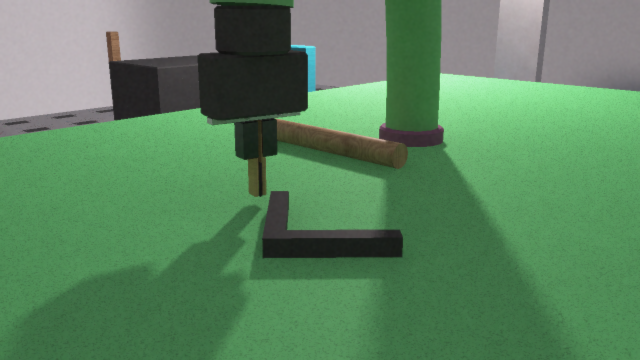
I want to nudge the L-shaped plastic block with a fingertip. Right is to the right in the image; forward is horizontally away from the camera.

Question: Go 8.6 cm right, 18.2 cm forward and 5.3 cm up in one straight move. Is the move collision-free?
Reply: Yes
